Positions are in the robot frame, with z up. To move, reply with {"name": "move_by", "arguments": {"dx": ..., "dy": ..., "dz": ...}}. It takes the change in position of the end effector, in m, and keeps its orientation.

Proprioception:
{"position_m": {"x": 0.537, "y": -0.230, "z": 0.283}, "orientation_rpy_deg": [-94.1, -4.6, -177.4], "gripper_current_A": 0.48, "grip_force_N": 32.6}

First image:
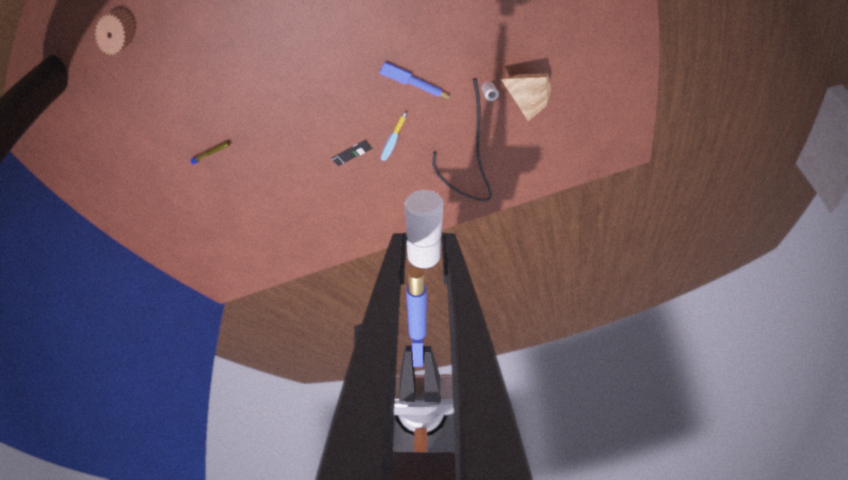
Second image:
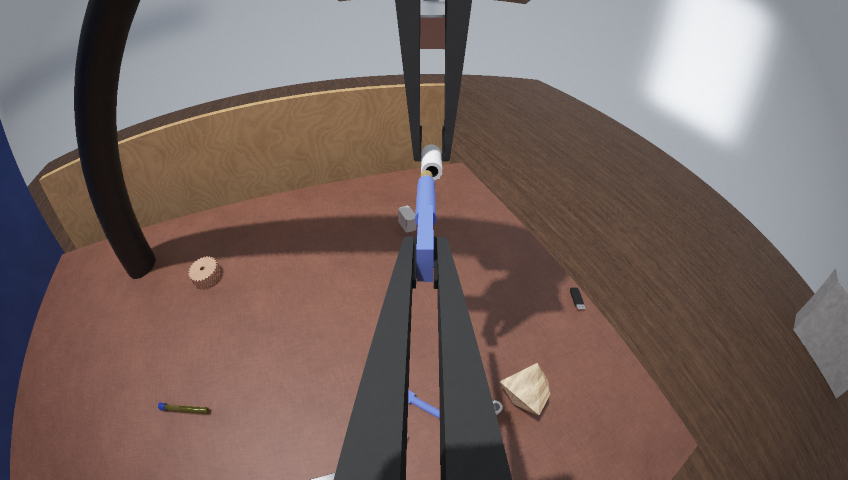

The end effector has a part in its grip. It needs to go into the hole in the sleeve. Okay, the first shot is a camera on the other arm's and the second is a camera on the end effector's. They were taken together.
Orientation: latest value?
[-94.1, -4.6, -177.4]

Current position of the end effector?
{"x": 0.537, "y": -0.230, "z": 0.283}
